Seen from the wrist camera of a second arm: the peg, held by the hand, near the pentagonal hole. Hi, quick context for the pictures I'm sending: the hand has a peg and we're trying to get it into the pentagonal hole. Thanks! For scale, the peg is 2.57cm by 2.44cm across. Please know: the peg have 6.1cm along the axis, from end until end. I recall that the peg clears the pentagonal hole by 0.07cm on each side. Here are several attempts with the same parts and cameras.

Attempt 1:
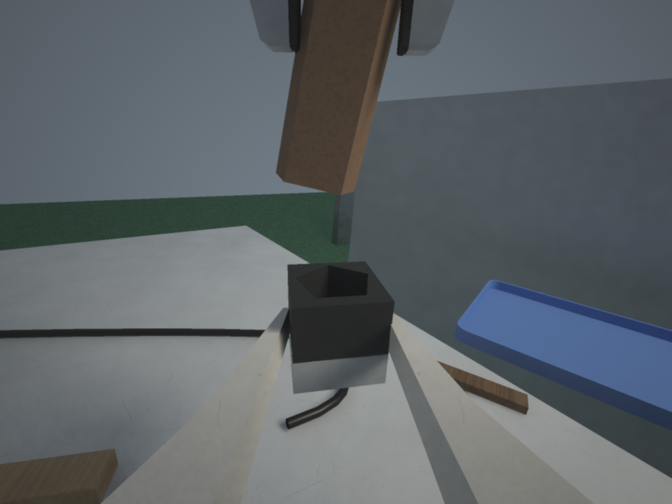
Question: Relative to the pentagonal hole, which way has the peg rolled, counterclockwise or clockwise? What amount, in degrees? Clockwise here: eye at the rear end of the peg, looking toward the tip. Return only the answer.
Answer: clockwise, 10°

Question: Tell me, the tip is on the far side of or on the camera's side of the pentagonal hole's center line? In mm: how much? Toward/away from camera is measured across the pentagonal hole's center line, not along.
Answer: camera's side, 2.4 mm

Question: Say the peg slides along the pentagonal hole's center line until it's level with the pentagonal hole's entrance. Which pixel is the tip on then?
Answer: [313, 283]

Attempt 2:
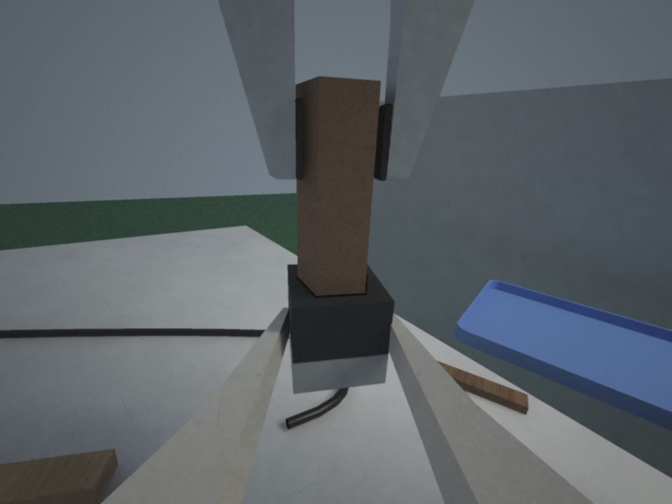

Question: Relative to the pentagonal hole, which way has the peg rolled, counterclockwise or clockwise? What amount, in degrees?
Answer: 0°

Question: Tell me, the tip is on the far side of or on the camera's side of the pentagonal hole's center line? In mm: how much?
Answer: 0.0 mm

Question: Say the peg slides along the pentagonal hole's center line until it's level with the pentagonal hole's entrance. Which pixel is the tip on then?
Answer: [334, 280]

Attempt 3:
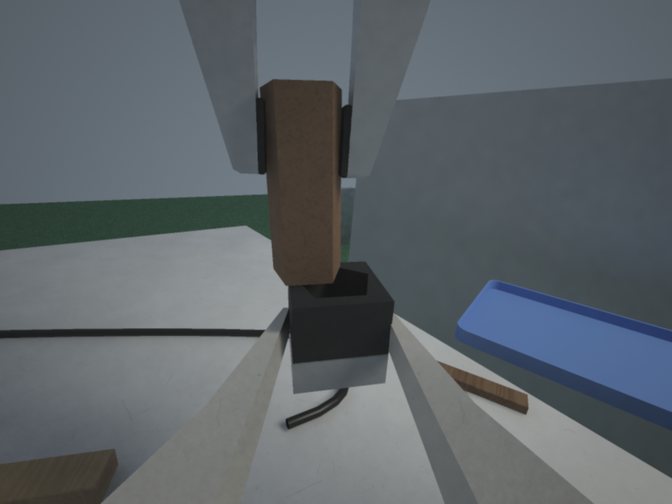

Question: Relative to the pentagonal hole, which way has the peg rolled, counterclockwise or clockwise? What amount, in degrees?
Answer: clockwise, 3°

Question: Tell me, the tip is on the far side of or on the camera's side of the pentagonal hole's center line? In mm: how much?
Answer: far side, 6.3 mm

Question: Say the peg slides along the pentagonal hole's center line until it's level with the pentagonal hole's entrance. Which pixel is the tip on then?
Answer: [307, 273]

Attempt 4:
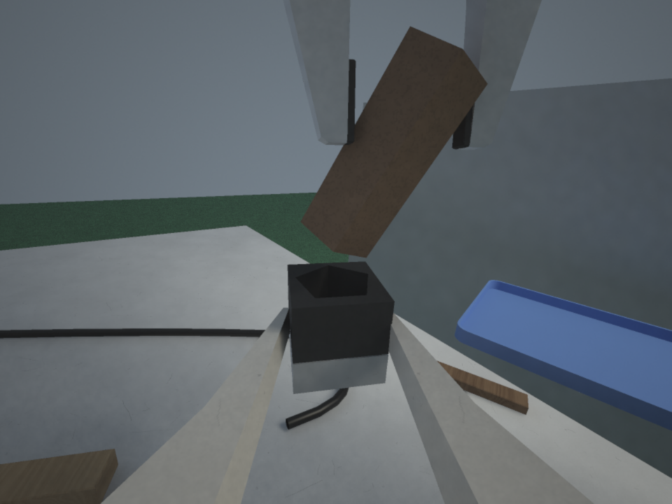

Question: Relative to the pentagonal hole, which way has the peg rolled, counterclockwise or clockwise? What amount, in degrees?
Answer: counterclockwise, 25°

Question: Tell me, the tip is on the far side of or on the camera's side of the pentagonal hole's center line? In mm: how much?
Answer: far side, 4.1 mm

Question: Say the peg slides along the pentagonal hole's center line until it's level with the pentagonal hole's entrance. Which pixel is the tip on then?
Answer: [333, 275]

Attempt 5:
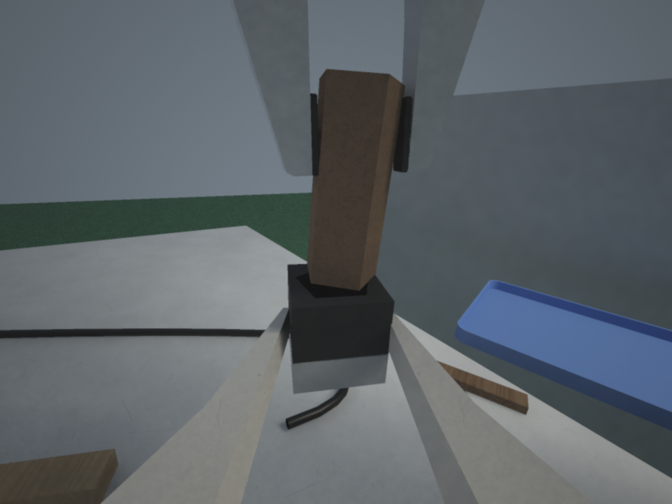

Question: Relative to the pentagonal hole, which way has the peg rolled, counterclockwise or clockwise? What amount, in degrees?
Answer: clockwise, 19°

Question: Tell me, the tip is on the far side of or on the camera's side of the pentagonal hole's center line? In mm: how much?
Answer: far side, 1.5 mm

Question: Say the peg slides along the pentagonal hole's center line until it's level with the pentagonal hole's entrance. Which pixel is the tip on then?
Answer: [339, 279]

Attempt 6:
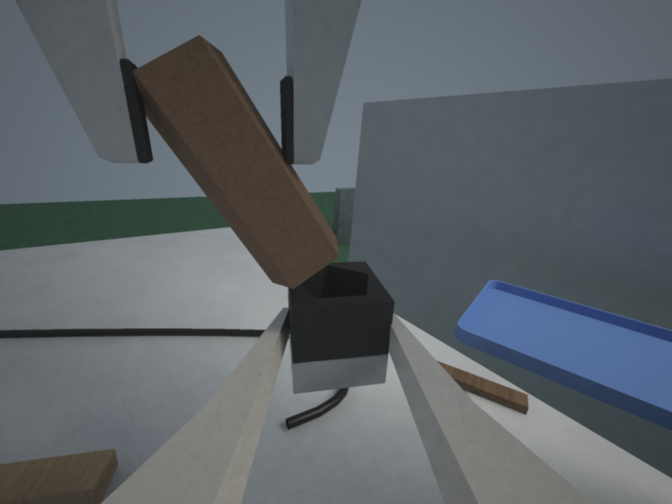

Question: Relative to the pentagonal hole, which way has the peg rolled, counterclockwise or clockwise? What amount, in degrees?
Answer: counterclockwise, 9°

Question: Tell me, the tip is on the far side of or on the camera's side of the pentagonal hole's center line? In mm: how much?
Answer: camera's side, 8.0 mm

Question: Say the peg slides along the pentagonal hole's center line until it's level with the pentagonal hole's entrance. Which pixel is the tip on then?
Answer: [307, 291]
